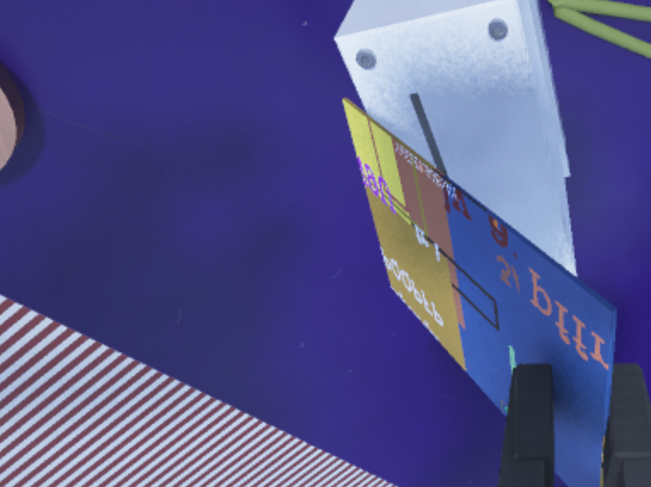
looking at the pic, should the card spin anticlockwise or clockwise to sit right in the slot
anticlockwise
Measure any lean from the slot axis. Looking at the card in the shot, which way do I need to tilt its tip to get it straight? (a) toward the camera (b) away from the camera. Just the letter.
a
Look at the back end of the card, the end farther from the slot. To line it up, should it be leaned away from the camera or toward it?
Away
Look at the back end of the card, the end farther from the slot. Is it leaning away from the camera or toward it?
Toward it
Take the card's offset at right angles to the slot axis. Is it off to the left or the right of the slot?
left
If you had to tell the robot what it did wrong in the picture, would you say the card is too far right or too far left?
I'd say it's too far left.
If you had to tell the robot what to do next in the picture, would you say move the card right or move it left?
I'd say move it right.
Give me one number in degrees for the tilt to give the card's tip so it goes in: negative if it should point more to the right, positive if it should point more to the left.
-32°
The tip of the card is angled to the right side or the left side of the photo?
It is angled to the left side.
